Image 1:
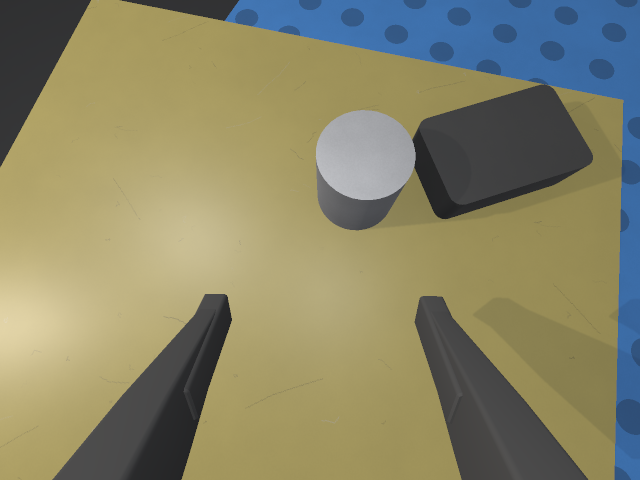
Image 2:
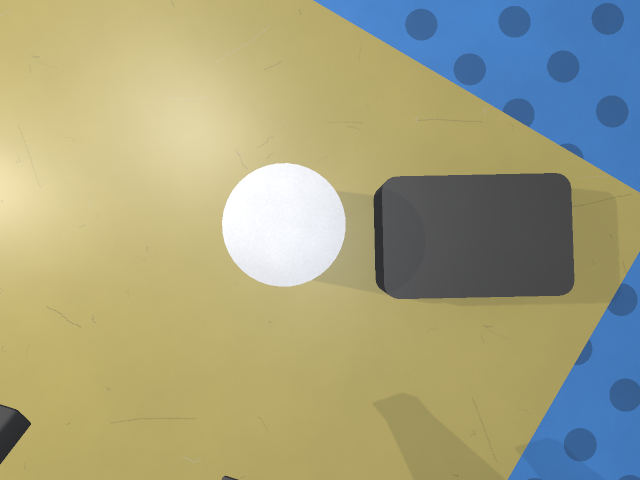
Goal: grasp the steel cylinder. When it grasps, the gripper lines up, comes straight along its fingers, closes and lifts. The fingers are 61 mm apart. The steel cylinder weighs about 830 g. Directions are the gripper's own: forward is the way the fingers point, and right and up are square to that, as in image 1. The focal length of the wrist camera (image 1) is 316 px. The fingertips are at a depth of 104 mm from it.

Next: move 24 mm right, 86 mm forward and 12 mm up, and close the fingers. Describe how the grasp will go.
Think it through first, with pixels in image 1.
Open fingertips: (311, 180) and (425, 181)
Their height above the table: 40 mm
Way in: clear.
The fingers overlap it by 21 mm from their tips.
Width at the pads: 48 mm
Once gripped, the pads press on it about 10° from head-on.
Weight: about 830 g
Center of mass: (359, 176)
The pads can hold that.
Answer: It's held firmly, and lifts cleanly.

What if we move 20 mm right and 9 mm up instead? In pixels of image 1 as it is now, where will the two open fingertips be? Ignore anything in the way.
(291, 287) and (486, 289)

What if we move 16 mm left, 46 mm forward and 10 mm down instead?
(224, 255) and (354, 256)
